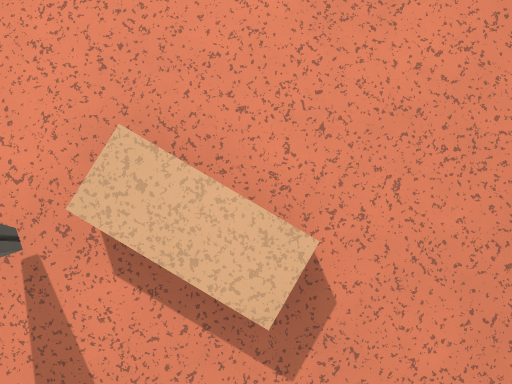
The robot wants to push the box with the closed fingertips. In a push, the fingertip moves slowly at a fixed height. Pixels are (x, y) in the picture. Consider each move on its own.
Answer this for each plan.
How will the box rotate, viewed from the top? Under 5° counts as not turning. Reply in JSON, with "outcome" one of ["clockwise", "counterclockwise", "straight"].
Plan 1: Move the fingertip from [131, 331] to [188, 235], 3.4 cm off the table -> {"outcome": "straight"}
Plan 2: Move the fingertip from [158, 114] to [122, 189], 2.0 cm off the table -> {"outcome": "counterclockwise"}
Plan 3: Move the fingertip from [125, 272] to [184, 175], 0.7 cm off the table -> {"outcome": "clockwise"}
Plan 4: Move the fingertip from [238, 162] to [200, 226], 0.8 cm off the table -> {"outcome": "straight"}
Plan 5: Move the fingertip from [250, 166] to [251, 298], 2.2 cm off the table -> {"outcome": "clockwise"}
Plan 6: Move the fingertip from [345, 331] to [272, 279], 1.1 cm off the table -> {"outcome": "straight"}
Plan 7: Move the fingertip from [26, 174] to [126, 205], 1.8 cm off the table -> {"outcome": "straight"}
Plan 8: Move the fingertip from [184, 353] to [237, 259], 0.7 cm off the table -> {"outcome": "counterclockwise"}
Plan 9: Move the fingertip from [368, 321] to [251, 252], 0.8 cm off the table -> {"outcome": "straight"}
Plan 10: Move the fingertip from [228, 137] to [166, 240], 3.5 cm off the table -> {"outcome": "counterclockwise"}
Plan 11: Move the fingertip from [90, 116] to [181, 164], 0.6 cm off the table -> {"outcome": "clockwise"}
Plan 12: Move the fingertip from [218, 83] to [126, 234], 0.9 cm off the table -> {"outcome": "counterclockwise"}
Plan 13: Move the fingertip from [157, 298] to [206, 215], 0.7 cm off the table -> {"outcome": "straight"}
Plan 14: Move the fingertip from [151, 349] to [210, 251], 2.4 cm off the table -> {"outcome": "counterclockwise"}
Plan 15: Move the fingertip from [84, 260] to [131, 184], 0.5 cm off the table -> {"outcome": "clockwise"}
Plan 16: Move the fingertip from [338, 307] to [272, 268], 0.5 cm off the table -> {"outcome": "straight"}
